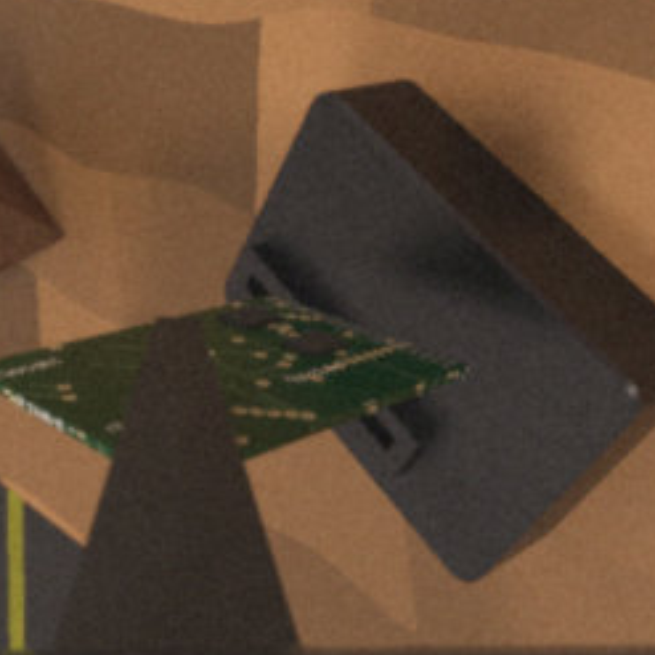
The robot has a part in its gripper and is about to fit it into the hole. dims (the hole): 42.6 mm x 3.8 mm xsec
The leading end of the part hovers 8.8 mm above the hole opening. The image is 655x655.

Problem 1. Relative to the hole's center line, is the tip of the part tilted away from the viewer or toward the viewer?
away
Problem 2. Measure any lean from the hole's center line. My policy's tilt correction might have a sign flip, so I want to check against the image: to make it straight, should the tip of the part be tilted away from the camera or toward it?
The tip should be tilted toward the camera.
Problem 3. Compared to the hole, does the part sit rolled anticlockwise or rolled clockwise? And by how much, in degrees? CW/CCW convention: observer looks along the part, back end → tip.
anticlockwise, 29°
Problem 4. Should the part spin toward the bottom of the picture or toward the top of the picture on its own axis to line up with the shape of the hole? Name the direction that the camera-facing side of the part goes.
down
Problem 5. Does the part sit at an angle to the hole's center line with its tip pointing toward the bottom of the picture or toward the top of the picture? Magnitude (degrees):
down, 3°
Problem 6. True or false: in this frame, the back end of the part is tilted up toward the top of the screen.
True
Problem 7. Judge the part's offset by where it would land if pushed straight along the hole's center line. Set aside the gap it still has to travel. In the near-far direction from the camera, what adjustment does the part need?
Move it farther from the camera.
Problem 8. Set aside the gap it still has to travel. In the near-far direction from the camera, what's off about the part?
It's too near the camera.
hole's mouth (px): (316,358)
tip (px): (363,331)
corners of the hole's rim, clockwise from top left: (252,272), (396,439), (386,452), (245,286)
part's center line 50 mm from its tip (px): (125,401)
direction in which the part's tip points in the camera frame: [0.72, -0.16, 0.67]
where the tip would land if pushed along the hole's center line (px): (397,318)
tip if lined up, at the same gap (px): (282,371)
